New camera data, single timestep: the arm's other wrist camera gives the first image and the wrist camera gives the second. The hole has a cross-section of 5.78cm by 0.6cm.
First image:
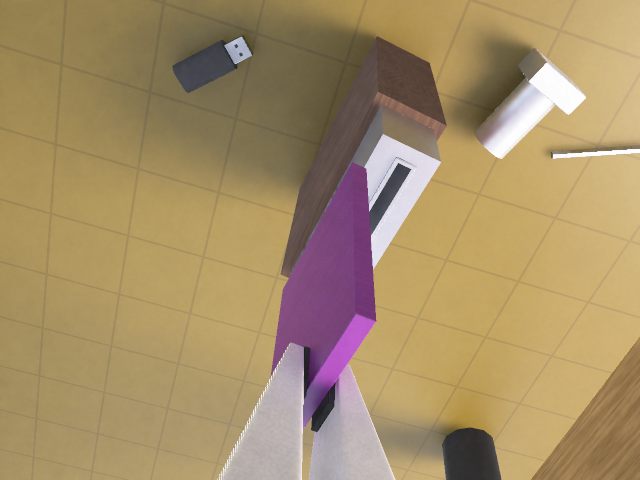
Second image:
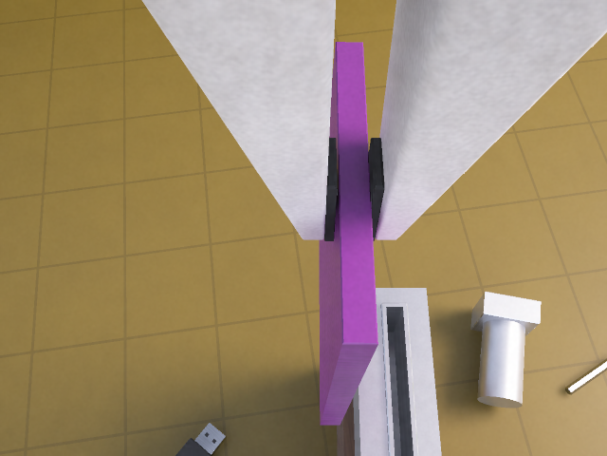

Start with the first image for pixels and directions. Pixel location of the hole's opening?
(371, 222)
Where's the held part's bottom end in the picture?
(321, 232)
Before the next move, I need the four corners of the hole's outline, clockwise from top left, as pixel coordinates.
(398, 162), (411, 169), (346, 275), (334, 270)
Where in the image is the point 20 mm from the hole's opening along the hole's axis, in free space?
(370, 247)
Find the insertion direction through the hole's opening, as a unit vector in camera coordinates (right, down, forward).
[0.06, -0.53, 0.85]
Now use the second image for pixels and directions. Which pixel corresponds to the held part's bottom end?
(328, 319)
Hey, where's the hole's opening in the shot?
(399, 388)
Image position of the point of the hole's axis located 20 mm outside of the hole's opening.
(407, 375)
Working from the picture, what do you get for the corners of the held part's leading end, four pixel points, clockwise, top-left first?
(319, 227), (336, 228), (339, 425), (319, 425)
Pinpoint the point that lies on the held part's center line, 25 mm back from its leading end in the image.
(334, 286)
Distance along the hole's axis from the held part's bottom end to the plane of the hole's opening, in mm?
43 mm
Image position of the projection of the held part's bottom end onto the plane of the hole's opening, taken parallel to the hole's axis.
(327, 358)
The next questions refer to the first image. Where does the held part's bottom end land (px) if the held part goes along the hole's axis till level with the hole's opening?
(329, 178)
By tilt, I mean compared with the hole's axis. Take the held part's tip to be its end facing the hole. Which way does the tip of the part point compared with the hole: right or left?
Left
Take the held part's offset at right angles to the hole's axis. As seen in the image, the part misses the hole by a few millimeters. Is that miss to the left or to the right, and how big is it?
To the left, 18 mm
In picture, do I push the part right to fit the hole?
Yes
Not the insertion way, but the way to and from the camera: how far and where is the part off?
19 mm too close to the camera
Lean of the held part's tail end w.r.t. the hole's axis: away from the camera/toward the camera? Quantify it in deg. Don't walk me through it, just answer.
away, 1°
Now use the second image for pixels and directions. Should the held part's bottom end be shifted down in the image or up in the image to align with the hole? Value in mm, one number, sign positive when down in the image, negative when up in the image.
11
